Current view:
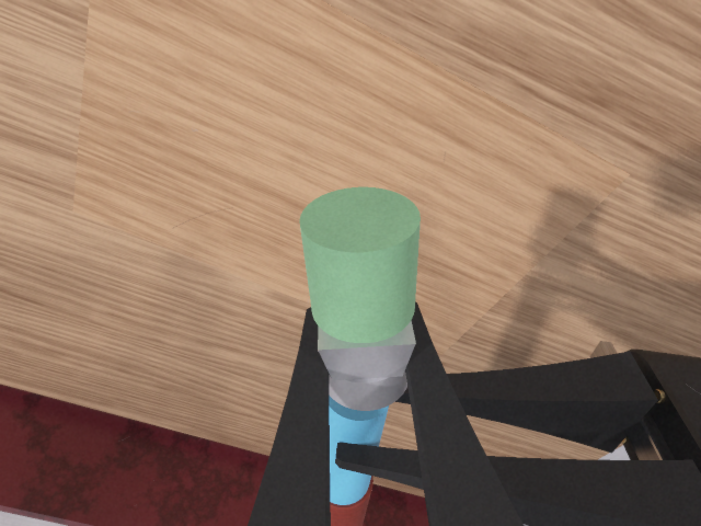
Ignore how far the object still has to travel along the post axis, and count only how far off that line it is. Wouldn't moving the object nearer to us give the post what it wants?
No
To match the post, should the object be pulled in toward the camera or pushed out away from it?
Pushed out
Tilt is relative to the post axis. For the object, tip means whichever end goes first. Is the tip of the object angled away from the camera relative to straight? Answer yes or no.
yes
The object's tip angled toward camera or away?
away
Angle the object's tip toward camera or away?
toward
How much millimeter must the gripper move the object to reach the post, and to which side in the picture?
2 mm to the left
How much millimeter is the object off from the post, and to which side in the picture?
2 mm to the right
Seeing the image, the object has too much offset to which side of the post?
The right
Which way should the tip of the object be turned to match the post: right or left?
Left
